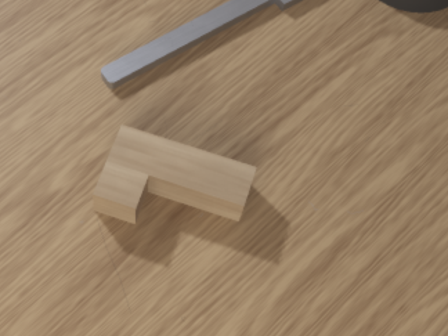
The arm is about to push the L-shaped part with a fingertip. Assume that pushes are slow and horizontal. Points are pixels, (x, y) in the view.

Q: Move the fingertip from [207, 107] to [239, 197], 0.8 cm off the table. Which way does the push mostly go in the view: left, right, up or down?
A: down

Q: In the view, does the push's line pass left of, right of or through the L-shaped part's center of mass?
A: Right of it

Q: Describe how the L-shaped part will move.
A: It slides, and turns clockwise by about 20° (seen from above).
